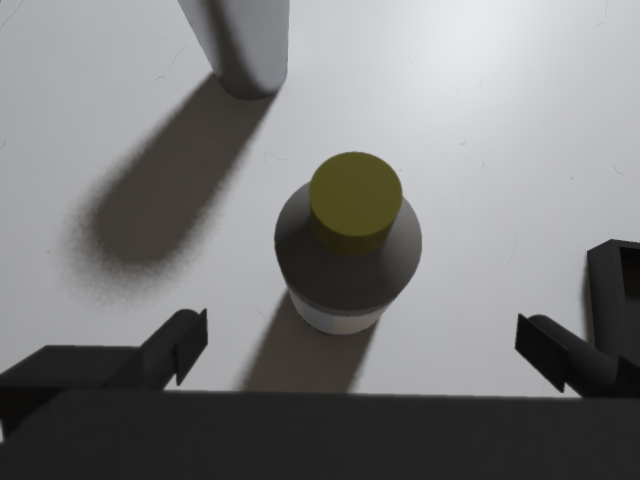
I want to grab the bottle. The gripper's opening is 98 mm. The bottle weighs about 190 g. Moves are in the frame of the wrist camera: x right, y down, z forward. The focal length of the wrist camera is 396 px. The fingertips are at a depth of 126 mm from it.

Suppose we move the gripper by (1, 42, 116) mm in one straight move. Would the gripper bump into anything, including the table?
Yes

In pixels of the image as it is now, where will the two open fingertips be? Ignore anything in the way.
(262, 353) and (423, 356)
